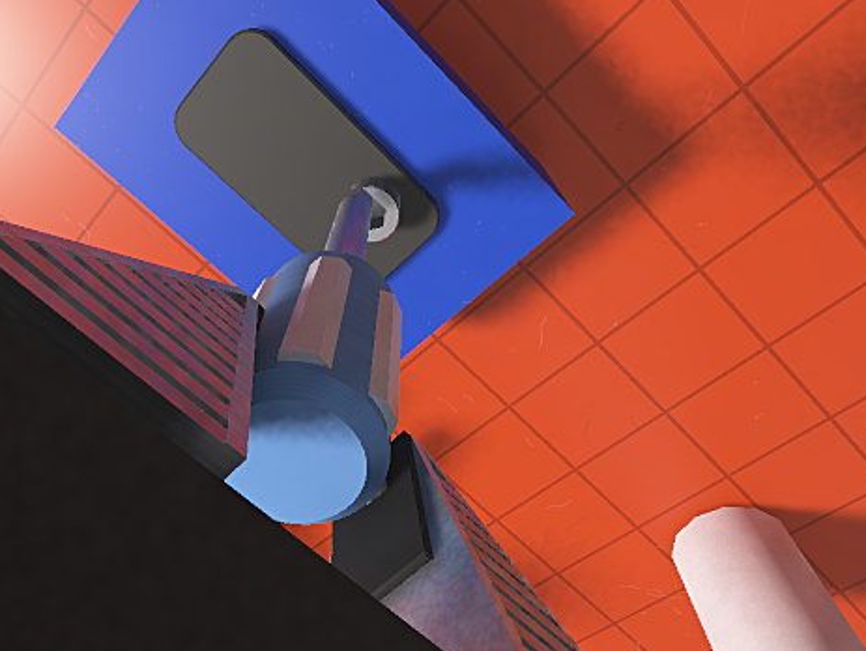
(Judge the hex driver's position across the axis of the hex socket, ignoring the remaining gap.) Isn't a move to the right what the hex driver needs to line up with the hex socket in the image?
Yes

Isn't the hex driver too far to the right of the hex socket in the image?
No

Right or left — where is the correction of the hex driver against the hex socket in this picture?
Right

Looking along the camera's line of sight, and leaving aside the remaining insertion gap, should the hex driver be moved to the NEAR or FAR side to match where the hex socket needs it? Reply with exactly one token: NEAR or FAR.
FAR

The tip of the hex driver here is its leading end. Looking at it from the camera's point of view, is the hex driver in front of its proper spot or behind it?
front
